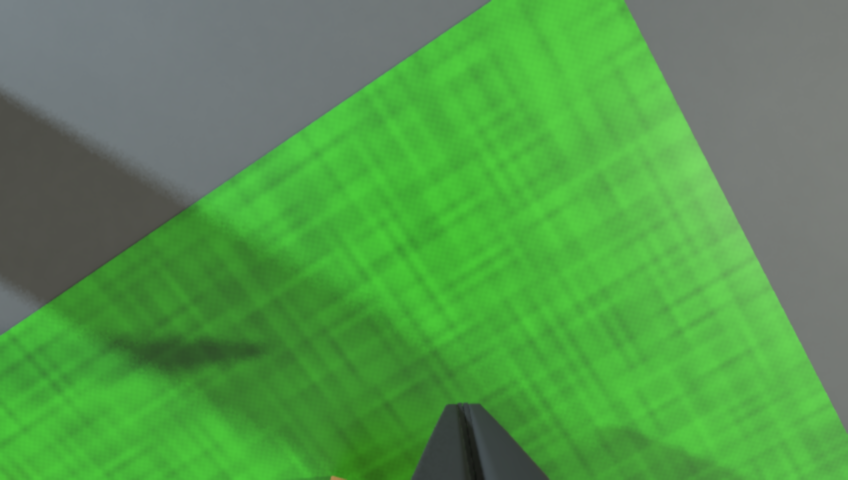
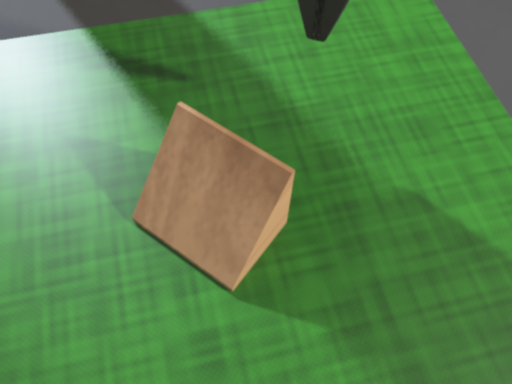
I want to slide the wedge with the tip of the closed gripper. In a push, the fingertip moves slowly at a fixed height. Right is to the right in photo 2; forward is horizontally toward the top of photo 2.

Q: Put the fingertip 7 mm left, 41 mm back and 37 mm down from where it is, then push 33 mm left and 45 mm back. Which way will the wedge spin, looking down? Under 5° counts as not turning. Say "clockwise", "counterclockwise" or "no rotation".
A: clockwise
